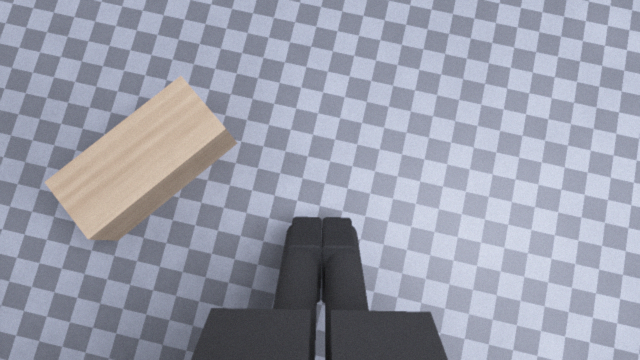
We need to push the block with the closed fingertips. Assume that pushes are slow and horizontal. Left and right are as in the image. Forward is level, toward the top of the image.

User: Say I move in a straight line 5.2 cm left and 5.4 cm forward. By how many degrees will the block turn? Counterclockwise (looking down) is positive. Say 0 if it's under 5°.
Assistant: 60
